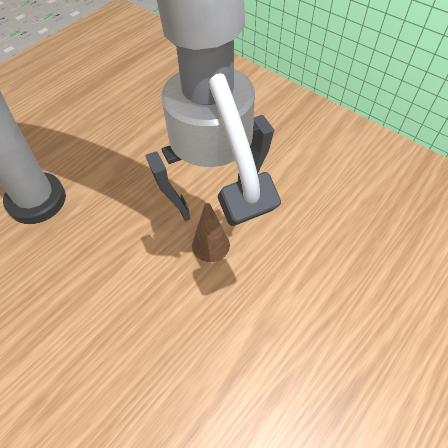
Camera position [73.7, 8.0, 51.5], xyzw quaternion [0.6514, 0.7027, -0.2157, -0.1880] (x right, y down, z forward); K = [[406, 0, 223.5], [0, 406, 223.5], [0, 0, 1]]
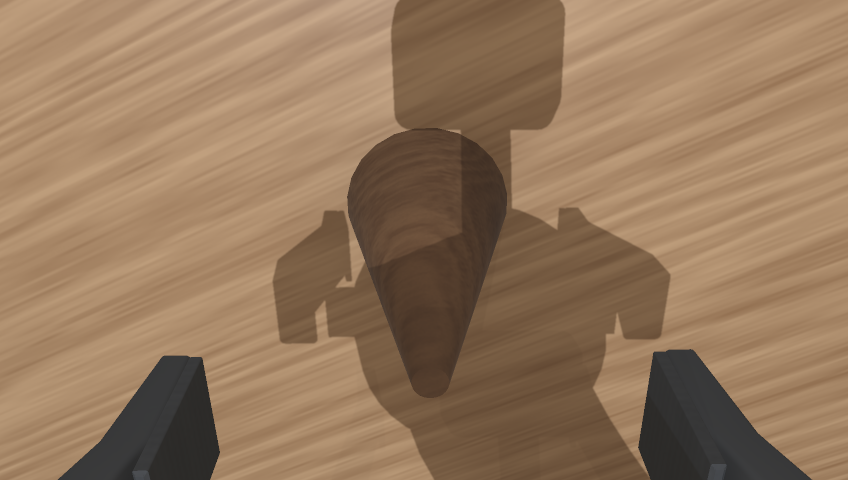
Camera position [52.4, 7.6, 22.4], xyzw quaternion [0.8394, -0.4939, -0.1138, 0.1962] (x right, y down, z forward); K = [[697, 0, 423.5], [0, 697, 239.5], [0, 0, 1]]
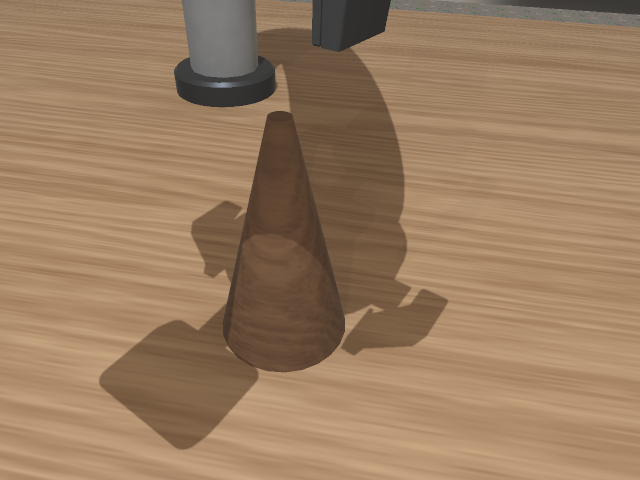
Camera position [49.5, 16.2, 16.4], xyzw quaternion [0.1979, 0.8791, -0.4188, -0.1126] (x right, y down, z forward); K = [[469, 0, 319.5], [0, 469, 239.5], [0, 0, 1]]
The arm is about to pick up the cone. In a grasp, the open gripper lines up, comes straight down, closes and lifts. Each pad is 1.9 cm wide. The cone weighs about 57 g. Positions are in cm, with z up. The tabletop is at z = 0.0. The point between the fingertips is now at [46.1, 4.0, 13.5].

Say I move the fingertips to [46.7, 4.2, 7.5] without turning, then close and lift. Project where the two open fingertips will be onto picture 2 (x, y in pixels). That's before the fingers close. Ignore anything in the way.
[284, 214] and [579, 210]

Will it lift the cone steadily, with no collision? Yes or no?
No
